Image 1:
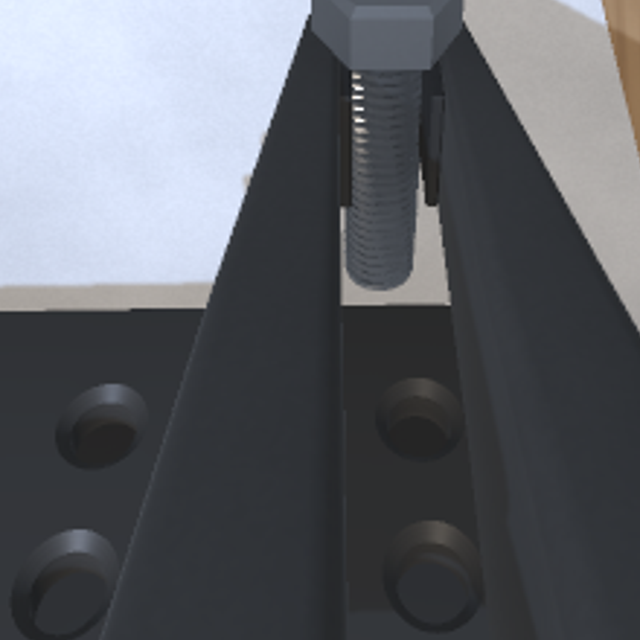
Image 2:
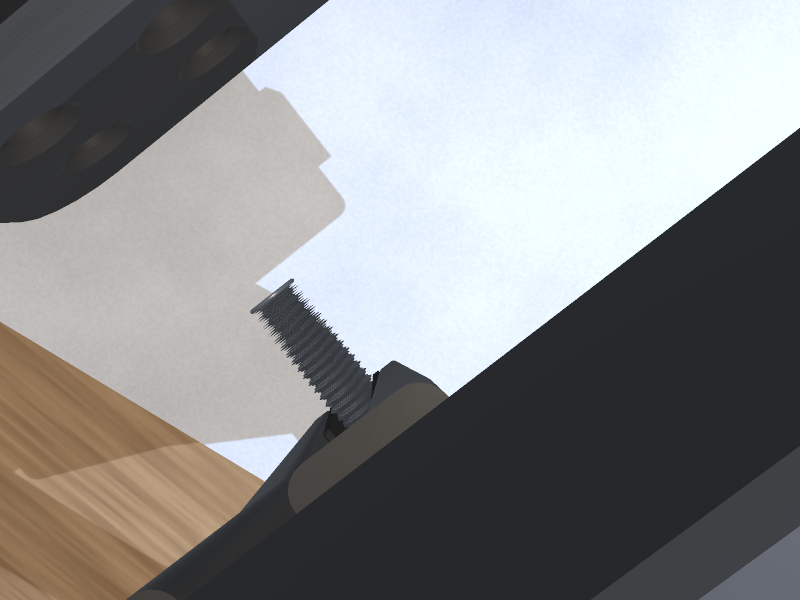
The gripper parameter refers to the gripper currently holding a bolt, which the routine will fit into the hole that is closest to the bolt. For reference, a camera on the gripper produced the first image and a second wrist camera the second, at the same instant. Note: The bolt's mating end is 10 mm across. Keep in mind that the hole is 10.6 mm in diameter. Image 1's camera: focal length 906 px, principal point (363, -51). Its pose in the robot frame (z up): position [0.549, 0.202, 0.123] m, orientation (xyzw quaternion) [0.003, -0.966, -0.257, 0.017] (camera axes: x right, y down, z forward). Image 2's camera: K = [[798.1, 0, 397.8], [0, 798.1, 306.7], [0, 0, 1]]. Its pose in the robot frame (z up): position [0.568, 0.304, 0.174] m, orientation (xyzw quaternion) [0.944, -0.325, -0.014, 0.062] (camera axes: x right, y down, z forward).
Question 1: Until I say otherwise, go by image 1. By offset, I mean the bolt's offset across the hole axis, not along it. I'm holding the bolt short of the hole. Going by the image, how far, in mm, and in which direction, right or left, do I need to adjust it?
7.4 mm, right
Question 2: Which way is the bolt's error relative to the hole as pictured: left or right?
Left
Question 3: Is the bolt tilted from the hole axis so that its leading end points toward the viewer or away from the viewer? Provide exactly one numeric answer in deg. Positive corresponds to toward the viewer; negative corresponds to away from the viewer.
0.0
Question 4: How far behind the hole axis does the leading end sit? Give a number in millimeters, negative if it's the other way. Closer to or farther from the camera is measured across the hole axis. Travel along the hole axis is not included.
-2.4
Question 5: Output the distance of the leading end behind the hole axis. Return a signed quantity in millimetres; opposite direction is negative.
-2.4
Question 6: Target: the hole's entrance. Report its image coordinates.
(419, 418)
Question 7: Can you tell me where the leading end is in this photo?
(378, 264)
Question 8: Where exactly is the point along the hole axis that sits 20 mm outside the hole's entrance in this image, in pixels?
(425, 338)
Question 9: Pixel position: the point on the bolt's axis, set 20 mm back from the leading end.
(382, 158)
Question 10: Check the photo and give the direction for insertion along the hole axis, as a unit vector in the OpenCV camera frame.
[-0.01, 0.87, 0.50]
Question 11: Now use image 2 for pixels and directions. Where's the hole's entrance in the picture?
(98, 147)
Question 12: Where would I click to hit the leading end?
(270, 294)
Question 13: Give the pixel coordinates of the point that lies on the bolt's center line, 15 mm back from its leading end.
(324, 360)
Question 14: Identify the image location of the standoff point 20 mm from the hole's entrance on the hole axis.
(172, 238)
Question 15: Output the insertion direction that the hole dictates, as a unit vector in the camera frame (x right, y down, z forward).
[-0.61, -0.78, -0.11]
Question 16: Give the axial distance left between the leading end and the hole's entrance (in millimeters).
38.2
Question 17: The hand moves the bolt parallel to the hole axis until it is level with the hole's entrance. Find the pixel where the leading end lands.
(129, 118)
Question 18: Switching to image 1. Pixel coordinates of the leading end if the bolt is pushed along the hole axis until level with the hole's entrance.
(373, 428)
